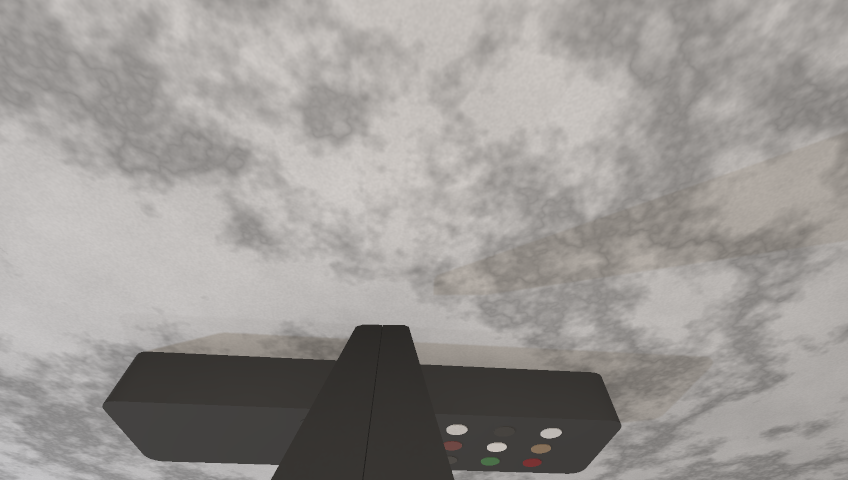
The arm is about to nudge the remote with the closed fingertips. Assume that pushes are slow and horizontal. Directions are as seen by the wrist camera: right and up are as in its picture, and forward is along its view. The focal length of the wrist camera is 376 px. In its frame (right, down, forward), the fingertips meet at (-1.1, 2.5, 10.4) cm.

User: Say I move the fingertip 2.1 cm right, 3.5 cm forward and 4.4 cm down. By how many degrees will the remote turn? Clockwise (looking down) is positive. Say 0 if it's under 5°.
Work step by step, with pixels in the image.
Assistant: The push goes from (383, 331) to (450, 427).
In the image, it goes mostly down.
The center of mass is at (374, 417). Projected to the push's height, it's at (374, 422).
The push's line passes right of the center of mass.
Pushing down, right of the center of mass, turns it clockwise.
Answer: 19

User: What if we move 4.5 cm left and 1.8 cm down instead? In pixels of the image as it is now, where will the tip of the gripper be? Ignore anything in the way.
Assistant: (221, 398)
